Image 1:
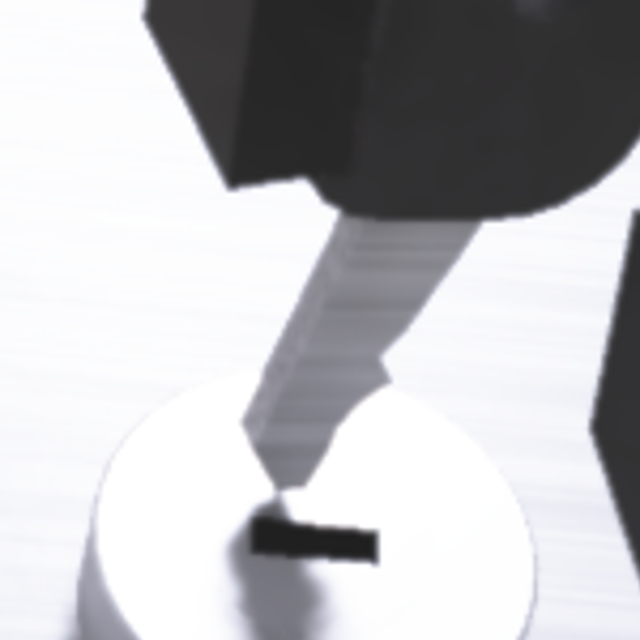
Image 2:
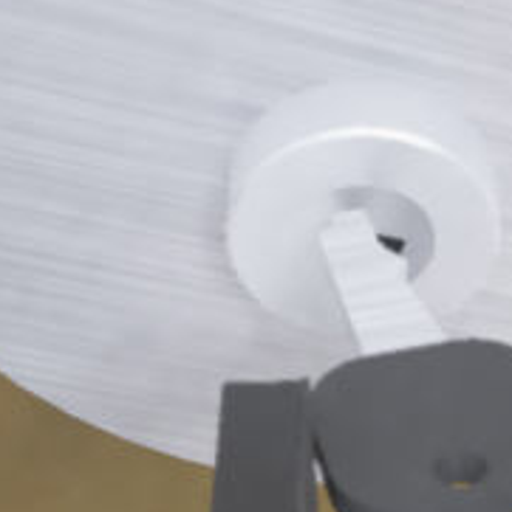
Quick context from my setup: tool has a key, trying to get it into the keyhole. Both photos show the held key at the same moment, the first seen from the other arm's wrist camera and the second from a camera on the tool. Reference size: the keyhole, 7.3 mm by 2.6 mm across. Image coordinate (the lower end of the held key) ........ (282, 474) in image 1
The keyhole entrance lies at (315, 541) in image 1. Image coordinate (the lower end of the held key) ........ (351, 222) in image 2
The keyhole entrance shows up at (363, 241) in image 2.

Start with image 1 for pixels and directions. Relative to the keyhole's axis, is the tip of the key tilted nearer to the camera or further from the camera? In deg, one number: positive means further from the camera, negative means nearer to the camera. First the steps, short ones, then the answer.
If it were straight, the key would be seen about 37° from end-on
It's seen about 49° from end-on
Its back end leans 49 - 37 = 12° further from the camera, so its tip points nearer to the camera
Answer: -12
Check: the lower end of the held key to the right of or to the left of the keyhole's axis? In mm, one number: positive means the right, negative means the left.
-2.7
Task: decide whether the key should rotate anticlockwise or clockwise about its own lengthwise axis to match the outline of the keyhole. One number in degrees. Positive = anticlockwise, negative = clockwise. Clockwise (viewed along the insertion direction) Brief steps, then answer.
Across its tip, its midline runs from (265, 474) to (299, 474)
Matched to the keyhole, that would run from (264, 470) to (301, 478)
So it's rolled about 18° anticlockwise
Answer: -18
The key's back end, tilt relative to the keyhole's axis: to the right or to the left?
right
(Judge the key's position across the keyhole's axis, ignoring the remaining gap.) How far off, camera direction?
2.6 mm too far from the camera.
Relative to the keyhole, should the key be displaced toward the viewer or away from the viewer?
Toward the viewer
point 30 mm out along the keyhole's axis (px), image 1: (426, 183)
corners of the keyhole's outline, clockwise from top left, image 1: (248, 515), (381, 528), (382, 567), (248, 554)
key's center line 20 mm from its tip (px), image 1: (419, 206)
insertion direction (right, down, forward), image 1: [-0.03, 0.59, 0.80]
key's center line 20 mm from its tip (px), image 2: (408, 360)
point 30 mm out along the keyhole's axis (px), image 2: (365, 493)
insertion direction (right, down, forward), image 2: [-0.02, -0.74, 0.67]
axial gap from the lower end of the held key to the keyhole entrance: 1.6 mm
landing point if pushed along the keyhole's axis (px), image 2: (351, 210)
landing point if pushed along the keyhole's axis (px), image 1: (278, 490)
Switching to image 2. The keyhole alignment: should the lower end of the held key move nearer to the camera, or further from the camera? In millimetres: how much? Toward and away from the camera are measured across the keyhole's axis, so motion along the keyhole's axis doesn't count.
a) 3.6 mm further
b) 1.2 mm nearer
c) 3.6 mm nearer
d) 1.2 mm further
a
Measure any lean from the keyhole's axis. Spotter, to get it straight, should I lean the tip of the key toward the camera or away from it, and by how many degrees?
Toward the camera, 6°
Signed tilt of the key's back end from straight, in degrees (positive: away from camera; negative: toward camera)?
-6°
